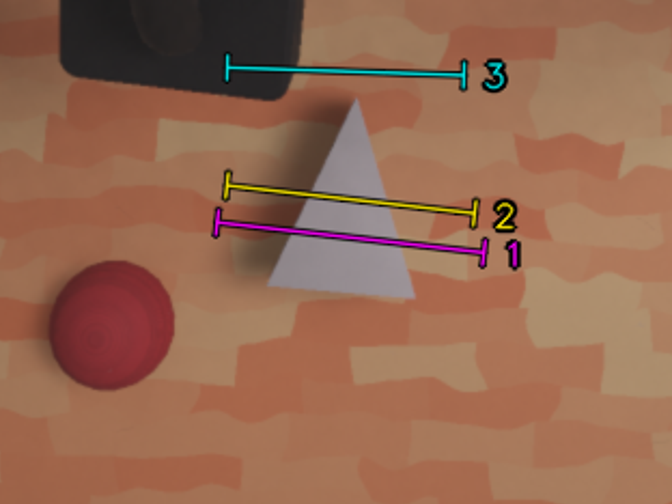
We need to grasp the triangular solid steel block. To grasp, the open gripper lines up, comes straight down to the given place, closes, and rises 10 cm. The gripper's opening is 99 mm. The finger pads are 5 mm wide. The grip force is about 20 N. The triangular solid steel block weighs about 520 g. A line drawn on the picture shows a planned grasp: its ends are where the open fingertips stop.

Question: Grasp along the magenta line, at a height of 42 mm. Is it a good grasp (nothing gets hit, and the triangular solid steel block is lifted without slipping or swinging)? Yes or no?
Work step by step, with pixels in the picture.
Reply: Open fingertips: (217, 222) and (483, 252)
Way in: clear.
Between the pads: nothing. They close 10 mm short of it.
Answer: No
